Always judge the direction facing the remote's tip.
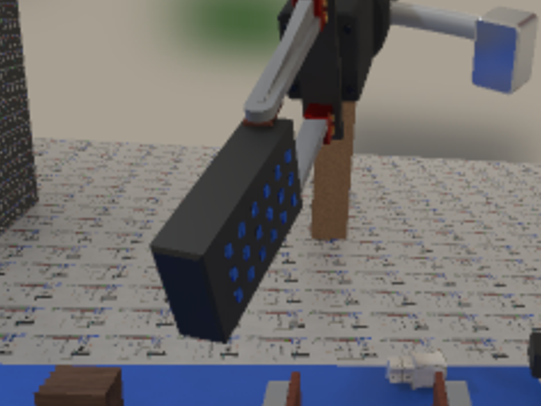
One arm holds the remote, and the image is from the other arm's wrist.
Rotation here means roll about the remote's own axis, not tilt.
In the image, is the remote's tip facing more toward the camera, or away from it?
toward

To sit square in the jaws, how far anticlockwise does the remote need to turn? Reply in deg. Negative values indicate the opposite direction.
1
